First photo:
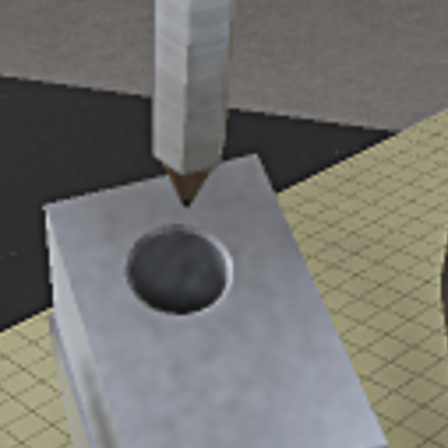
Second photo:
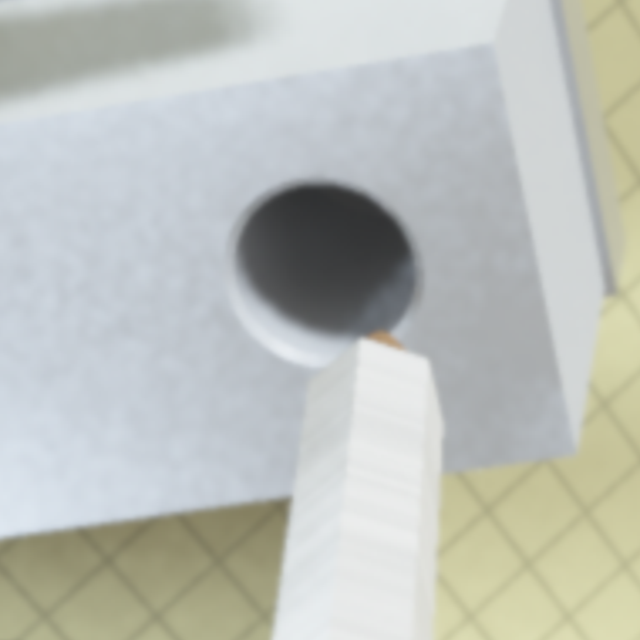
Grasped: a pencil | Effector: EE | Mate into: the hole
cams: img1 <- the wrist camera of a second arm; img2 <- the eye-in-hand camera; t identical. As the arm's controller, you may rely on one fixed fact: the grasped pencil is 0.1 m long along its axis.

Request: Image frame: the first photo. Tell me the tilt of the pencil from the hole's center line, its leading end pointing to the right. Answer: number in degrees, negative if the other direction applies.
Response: 1
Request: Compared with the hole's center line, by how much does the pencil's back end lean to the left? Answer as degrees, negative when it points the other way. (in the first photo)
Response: 1
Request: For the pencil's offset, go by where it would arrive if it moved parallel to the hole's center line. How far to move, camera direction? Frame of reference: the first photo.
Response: 6 mm toward the camera.
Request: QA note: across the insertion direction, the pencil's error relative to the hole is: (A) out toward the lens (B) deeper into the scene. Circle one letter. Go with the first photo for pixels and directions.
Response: B
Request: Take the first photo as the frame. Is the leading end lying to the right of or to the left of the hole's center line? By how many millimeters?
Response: 0 mm
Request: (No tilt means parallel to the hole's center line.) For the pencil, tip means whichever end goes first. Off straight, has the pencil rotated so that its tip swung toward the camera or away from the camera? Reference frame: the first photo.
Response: Toward the camera
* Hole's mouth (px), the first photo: (179, 269)
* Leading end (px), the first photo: (186, 205)
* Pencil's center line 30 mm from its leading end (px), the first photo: (194, 45)
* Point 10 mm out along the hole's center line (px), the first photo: (182, 231)
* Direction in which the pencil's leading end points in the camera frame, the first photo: [-0.04, 0.61, 0.79]
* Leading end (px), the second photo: (382, 334)
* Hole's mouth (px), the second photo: (323, 274)
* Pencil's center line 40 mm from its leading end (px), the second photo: (359, 586)
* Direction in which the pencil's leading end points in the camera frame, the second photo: [0.00, -0.52, 0.85]
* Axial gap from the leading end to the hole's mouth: 8 mm
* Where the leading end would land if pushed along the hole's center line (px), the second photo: (395, 292)
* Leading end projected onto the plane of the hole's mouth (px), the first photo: (183, 236)
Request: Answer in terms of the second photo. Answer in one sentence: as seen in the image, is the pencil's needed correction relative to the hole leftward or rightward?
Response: Its needed correction is leftward.
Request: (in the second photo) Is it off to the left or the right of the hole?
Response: right
